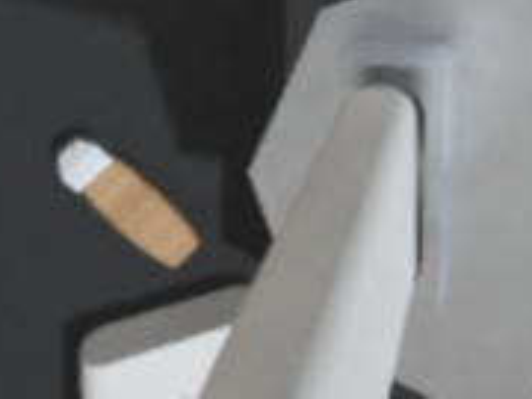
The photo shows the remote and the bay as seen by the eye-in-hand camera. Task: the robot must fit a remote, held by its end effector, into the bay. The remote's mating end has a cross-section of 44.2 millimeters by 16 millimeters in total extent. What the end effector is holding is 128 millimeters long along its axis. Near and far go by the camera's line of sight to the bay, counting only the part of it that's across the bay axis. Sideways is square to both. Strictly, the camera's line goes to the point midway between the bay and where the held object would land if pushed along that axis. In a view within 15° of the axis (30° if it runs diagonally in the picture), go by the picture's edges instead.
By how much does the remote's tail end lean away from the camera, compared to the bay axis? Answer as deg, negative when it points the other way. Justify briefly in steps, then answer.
Tip at (376, 193)
50 mm back along its center line: (317, 368)
If it were straight, that would be at (302, 373)
The difference has a component of 10.4 px towards the camera
At about 6.34 px/mm, that's 10.4 / 6.34 = 1.6 mm
Its tail end leans asin(1.6 / 50) = 2° that way, so its tip points away from the camera
Final answer: -2
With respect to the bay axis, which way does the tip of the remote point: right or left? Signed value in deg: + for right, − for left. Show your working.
Tip at (376, 193)
50 mm back along its center line: (317, 368)
If it were straight, that would be at (302, 373)
The difference has a component of 12.5 px right
At about 6.52 px/mm, that's 12.5 / 6.52 = 1.9 mm
Its tail end leans asin(1.9 / 50) = 2° that way, so its tip points left
Final answer: -2
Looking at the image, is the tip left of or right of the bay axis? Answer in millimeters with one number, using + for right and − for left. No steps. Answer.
-1.0
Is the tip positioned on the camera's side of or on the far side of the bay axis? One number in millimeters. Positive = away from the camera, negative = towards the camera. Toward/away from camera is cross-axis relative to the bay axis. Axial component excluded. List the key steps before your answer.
Tip at (376, 193), bay at (384, 188)
Gap along the axis ≈ 6.6 mm
Pushed straight in, it lands at (383, 176)
Its miss has a component of 11.3 px towards the camera
Scale that way ≈ 4.58 px/mm
Offset = 11.3 / 4.58 = 2.5 mm
Final answer: -2.5
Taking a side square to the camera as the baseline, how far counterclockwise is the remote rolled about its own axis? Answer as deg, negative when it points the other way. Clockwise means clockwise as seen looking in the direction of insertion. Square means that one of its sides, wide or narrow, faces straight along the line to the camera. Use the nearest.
19
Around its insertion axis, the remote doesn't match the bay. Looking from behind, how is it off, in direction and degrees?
Counter-clockwise by 2°
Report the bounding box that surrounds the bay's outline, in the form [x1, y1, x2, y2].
[342, 83, 425, 293]
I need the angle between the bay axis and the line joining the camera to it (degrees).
31°
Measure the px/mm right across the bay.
4.7
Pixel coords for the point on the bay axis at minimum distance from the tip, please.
(377, 205)
